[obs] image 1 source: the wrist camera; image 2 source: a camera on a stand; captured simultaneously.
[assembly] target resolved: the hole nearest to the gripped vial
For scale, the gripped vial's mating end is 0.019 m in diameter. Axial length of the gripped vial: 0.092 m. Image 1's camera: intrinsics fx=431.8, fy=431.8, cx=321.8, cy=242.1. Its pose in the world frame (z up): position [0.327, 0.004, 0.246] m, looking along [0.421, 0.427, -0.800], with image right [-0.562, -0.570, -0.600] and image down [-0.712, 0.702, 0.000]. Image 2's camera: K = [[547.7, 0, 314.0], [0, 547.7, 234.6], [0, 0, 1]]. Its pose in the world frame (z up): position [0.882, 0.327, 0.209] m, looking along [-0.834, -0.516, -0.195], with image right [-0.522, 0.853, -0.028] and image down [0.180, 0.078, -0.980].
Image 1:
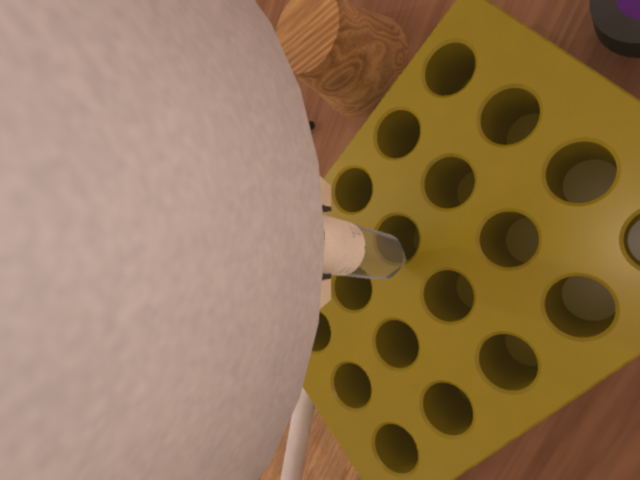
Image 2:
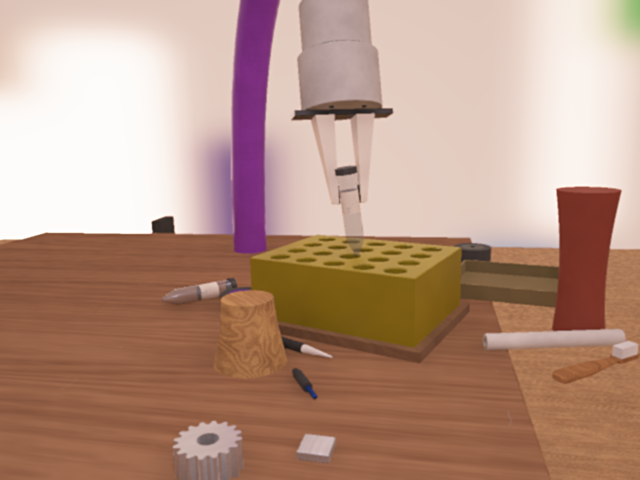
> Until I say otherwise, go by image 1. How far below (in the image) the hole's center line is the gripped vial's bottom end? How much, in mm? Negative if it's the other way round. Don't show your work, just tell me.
+9.3
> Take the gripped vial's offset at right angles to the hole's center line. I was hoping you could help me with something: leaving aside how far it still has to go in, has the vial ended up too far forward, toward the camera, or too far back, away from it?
forward
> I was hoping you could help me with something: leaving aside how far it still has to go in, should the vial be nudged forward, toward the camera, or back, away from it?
back
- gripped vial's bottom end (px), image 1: (401, 260)
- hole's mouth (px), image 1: (395, 239)
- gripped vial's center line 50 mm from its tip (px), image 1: (335, 246)
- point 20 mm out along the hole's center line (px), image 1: (372, 238)
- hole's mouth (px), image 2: (349, 256)
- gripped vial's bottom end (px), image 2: (357, 254)
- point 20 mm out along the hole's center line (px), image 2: (349, 237)
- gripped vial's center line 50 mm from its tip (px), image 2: (350, 208)
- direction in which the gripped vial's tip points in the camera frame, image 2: [0.15, 0.96, 0.23]
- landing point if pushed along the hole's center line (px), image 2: (357, 254)
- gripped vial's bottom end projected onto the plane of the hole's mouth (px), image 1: (401, 260)
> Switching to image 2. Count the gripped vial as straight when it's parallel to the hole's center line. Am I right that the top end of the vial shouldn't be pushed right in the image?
No
